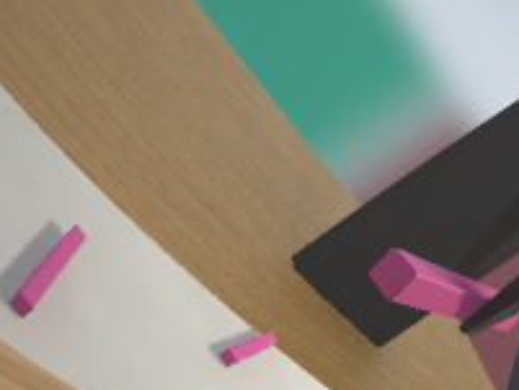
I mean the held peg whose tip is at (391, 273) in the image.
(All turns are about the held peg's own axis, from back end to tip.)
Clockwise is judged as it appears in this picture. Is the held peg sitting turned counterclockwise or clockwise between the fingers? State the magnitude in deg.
counterclockwise, 9 degrees
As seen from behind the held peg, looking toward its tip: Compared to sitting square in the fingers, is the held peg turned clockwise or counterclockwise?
clockwise
